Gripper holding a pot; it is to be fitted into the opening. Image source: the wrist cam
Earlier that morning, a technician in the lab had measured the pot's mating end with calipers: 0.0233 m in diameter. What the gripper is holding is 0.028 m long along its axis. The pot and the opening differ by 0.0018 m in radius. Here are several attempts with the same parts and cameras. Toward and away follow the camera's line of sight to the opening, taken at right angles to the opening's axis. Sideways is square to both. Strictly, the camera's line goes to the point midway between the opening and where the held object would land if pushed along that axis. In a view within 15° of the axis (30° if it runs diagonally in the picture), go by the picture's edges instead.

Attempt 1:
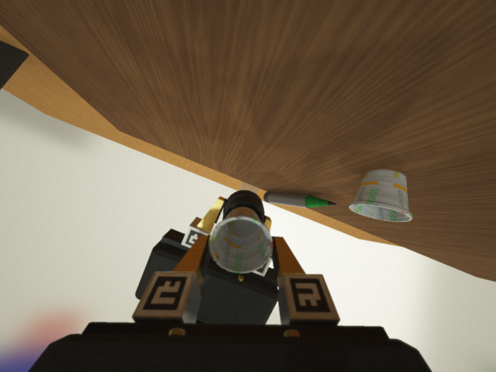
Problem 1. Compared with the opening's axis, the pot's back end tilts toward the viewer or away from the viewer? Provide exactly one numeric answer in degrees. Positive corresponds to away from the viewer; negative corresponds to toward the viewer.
0

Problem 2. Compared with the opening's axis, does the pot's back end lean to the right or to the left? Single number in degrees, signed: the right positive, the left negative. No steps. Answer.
0
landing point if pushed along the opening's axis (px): (242,221)

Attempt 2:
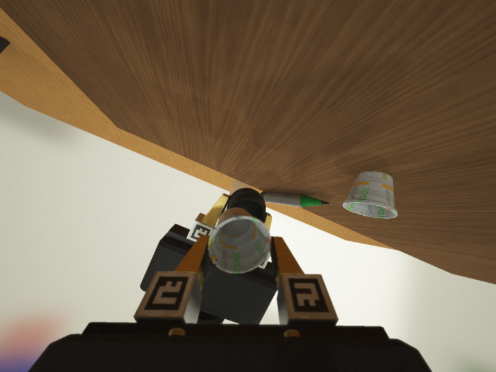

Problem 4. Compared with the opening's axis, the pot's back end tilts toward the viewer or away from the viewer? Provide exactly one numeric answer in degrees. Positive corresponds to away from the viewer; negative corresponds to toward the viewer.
-1

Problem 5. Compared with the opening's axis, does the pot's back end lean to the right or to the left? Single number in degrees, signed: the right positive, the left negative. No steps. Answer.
8
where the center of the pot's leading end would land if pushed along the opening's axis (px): (235,216)

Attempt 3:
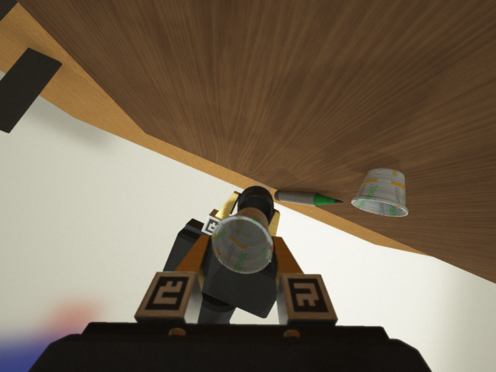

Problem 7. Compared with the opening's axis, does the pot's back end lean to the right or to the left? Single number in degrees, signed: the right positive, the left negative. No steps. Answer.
-8
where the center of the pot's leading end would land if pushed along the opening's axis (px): (252,211)

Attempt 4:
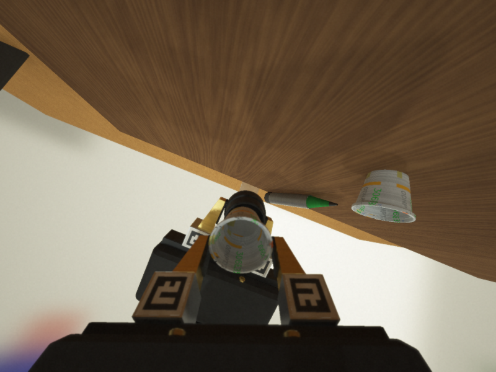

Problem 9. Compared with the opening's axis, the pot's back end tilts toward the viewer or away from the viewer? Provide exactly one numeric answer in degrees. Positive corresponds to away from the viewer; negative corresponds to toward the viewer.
0

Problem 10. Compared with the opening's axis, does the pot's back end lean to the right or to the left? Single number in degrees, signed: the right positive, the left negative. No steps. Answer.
0
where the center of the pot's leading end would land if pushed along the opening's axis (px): (242,222)

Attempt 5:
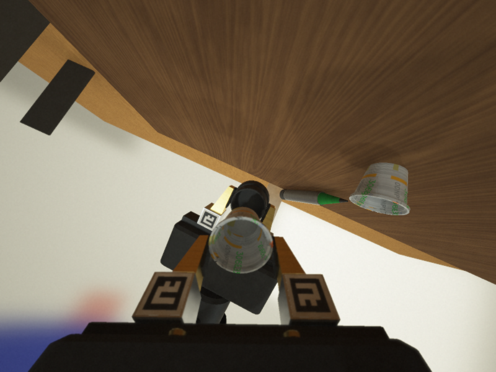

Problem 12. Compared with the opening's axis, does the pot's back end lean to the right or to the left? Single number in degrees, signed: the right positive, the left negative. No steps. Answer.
9
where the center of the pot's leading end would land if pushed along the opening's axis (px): (247,211)

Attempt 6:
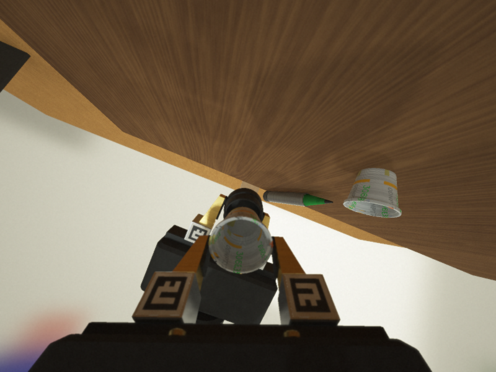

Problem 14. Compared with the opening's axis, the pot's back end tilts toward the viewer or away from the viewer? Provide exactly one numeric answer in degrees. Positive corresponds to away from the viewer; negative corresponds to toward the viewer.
0

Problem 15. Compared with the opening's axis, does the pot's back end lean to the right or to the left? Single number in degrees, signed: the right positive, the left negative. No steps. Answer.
0
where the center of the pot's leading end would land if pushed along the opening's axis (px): (243,217)

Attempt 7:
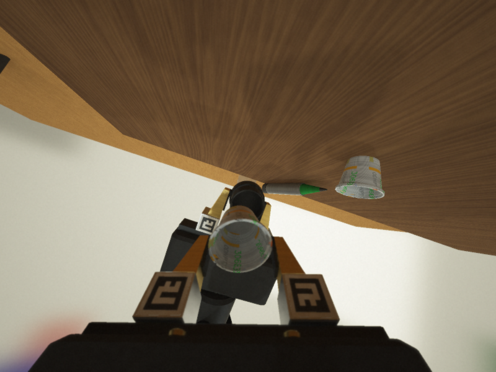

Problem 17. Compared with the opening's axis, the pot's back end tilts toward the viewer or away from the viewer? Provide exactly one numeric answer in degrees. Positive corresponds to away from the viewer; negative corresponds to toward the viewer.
3

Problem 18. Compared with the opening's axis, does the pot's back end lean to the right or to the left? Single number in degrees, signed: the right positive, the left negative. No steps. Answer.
3
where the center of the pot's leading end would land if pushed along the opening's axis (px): (239,206)

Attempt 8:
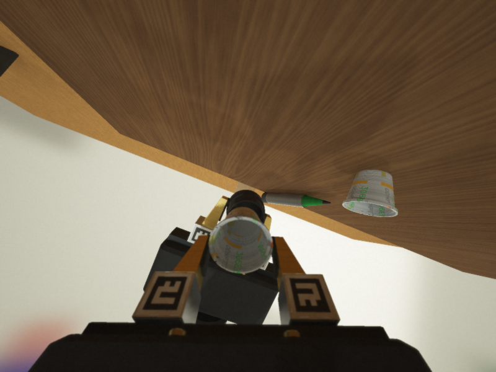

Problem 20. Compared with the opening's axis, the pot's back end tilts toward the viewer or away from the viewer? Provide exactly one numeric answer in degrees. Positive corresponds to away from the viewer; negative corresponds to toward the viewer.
1

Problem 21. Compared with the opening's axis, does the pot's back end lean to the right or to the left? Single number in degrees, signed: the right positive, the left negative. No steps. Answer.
-2
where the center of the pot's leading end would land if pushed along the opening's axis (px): (242,216)
